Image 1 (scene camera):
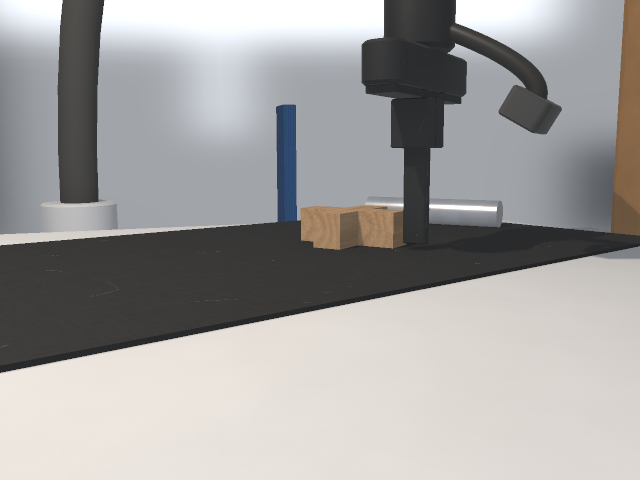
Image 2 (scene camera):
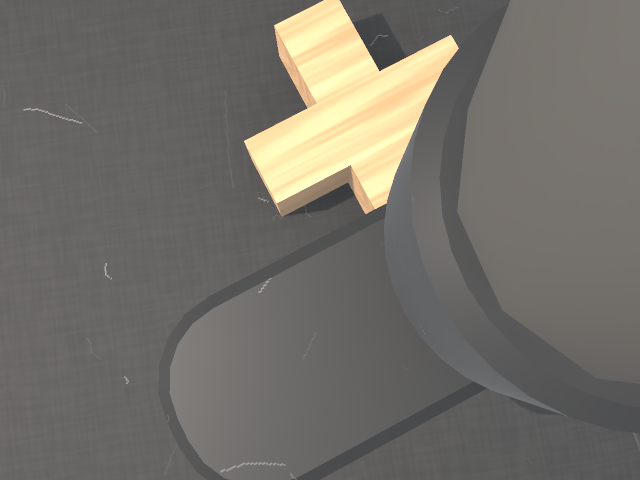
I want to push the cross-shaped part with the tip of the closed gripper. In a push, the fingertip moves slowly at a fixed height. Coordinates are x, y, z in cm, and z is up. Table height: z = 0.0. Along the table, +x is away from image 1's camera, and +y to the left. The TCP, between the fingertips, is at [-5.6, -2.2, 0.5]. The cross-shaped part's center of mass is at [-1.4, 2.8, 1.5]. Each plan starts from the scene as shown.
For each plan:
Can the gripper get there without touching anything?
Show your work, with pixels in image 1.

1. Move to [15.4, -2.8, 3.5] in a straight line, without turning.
Path of the gripper's tip: [415, 243] to [393, 192]
Height above the table: 0.5 cm to 3.5 cm
After 1.6 cm, a finger hits the cross-shaped part at [401, 216].
Answer: No.

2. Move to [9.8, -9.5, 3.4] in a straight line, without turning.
Path of the gripper's tip: [415, 243] to [462, 195]
Height above the table: 0.5 cm to 3.4 cm
Nothing is in the way.
Answer: Yes.

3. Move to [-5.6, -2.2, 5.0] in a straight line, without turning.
Path of the gripper's tip: [415, 243] to [416, 189]
Height above the table: 0.5 cm to 5.0 cm
Nothing is in the way.
Answer: Yes.

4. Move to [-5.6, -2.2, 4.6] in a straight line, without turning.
Path of the gripper's tip: [415, 243] to [416, 193]
Height above the table: 0.5 cm to 4.6 cm
Nothing is in the way.
Answer: Yes.
